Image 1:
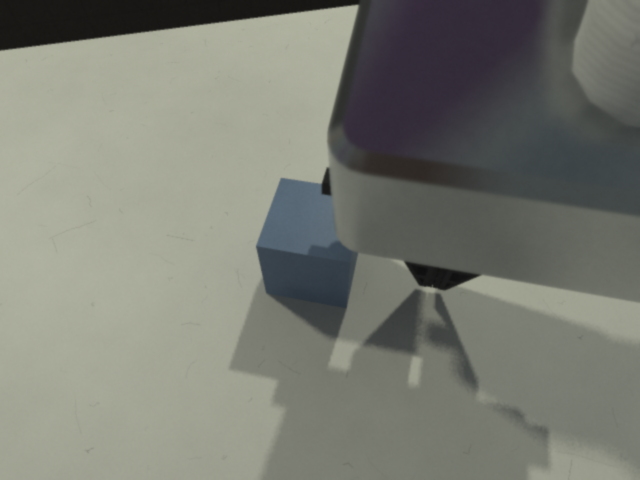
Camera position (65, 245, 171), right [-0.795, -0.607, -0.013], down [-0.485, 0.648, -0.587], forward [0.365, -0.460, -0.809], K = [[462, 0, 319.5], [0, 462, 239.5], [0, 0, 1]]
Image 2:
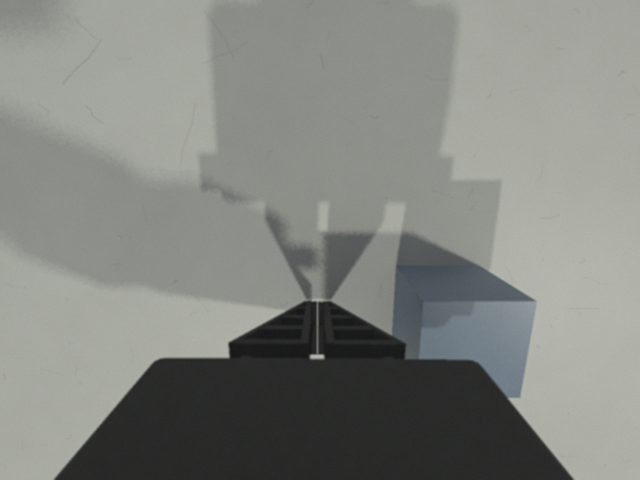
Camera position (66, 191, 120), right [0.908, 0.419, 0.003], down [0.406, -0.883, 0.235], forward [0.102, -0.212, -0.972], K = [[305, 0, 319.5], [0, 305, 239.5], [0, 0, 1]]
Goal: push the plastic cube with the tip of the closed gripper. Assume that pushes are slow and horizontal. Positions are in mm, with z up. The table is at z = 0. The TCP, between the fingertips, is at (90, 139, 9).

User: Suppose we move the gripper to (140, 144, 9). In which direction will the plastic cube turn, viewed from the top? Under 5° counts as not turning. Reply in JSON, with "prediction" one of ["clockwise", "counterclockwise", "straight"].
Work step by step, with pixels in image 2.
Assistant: The push goes from (317, 315) to (434, 351).
In image 2, it goes mostly right.
The center of mass is at (450, 324). Projected to the push's height, it's at (442, 314).
The push's line passes below the center of mass.
Pushing right, below the center of mass, turns it counterclockwise.
Answer: {"prediction": "counterclockwise"}

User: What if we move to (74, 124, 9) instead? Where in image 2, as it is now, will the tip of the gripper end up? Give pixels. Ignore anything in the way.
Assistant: (267, 329)
